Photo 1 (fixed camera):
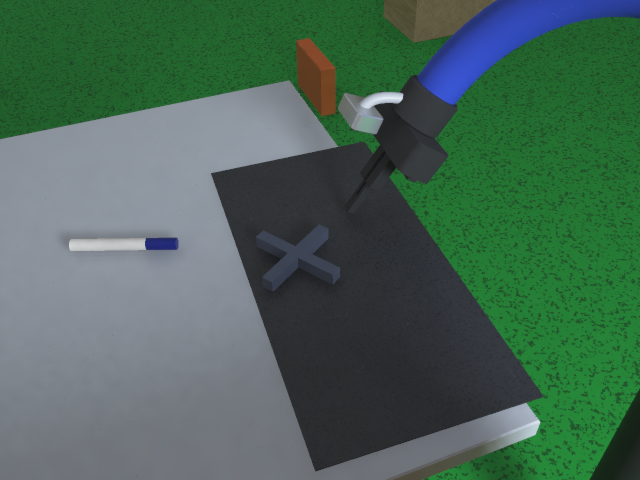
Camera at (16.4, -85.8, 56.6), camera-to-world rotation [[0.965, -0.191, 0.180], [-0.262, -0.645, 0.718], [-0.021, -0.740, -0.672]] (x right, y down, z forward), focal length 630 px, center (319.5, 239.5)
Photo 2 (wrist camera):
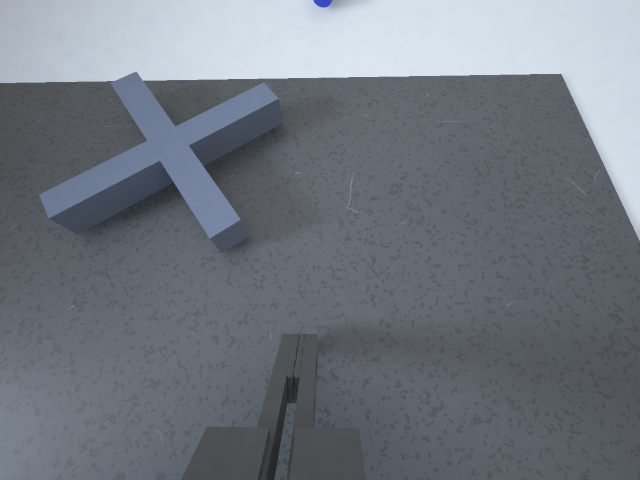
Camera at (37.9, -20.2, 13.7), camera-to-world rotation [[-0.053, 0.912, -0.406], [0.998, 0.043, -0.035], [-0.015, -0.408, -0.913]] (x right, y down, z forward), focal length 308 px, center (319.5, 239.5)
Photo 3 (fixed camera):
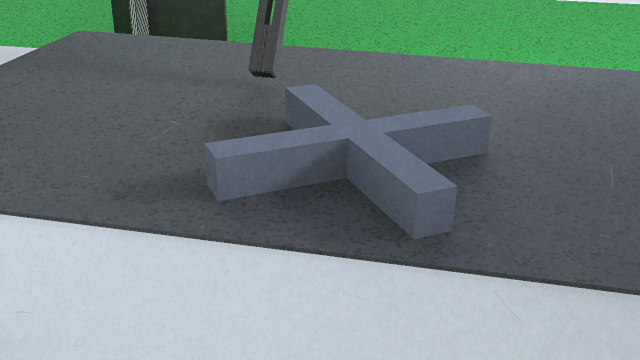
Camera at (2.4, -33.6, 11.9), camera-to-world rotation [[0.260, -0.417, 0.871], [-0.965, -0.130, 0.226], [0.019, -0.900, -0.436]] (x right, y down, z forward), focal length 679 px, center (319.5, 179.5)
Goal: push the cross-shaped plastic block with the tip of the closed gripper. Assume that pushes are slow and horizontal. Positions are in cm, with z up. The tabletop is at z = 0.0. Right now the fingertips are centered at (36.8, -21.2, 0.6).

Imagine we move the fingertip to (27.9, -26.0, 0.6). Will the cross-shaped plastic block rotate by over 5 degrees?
Yes.

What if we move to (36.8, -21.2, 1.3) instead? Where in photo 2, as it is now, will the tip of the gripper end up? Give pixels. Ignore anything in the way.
(299, 342)

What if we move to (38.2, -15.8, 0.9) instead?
(442, 391)
